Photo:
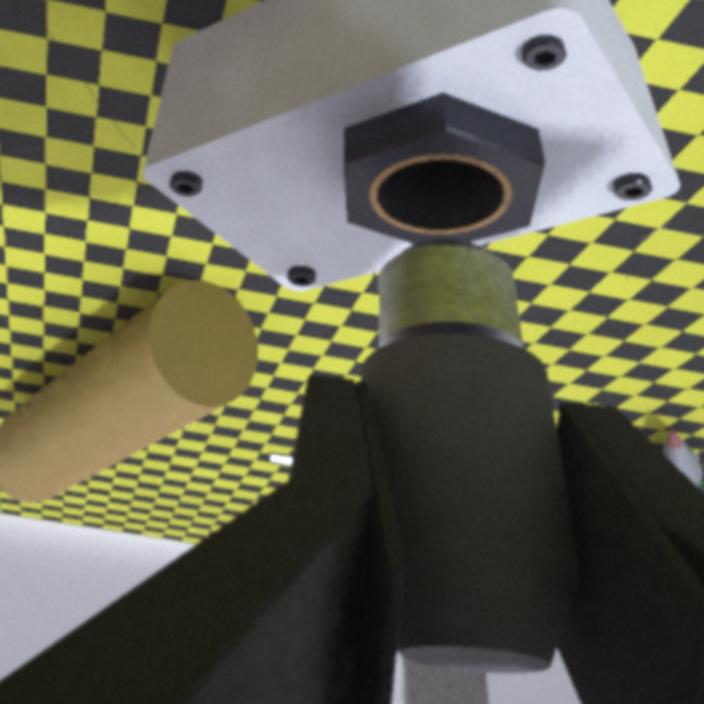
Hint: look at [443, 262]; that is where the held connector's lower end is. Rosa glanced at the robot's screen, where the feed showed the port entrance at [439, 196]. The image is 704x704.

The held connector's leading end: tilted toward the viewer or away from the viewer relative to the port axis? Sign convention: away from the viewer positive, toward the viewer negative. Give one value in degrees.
0
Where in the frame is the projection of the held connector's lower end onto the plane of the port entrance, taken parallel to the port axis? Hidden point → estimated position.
[438, 196]
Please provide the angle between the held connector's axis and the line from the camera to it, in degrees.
61
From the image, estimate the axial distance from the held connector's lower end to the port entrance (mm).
9.7
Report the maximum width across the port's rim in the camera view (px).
128
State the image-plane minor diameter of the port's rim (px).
71
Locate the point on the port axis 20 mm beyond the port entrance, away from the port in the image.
[451, 342]
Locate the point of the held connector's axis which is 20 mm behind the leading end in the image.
[456, 430]
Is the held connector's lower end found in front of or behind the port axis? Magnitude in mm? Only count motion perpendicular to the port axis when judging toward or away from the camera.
0.0 mm
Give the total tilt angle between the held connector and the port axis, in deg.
0
